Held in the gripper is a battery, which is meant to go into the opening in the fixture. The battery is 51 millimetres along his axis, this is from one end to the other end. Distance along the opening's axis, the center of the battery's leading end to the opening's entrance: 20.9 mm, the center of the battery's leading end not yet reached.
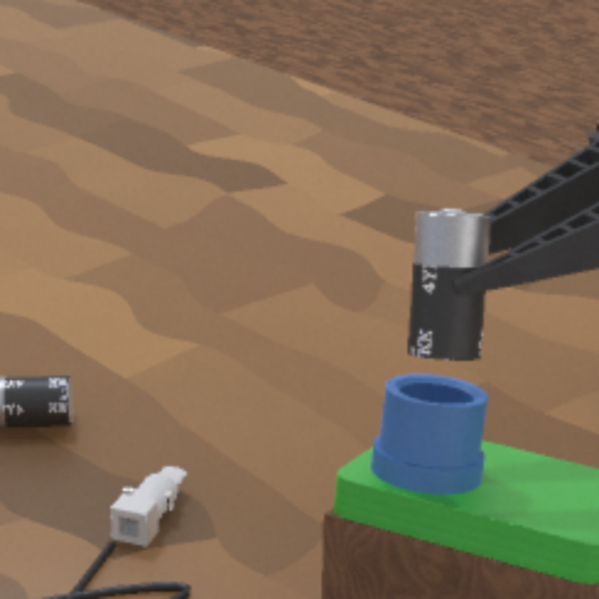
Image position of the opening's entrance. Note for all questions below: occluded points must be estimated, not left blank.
(437, 389)
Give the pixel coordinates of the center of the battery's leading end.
(443, 356)
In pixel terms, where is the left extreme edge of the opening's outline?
(399, 385)
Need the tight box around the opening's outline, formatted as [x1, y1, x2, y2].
[399, 378, 474, 402]
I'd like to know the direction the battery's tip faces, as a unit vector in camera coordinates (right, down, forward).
[-0.06, 0.99, 0.13]
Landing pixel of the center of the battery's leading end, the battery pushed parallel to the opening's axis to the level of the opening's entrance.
(436, 412)
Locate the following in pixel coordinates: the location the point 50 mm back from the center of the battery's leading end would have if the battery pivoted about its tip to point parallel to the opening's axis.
(462, 217)
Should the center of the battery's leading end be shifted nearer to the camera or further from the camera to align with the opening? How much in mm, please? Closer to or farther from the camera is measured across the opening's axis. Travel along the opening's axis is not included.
Hard to tell from this view: somewhere between 18.0 mm further and 31.0 mm further. A closer look or another angle would help.
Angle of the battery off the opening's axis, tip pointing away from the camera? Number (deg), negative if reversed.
-9
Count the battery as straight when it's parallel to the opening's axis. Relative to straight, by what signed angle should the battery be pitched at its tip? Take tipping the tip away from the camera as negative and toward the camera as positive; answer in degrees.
-9°
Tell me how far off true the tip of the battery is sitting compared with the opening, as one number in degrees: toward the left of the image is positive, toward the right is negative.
-4°
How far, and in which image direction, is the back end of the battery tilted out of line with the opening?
4° to the left
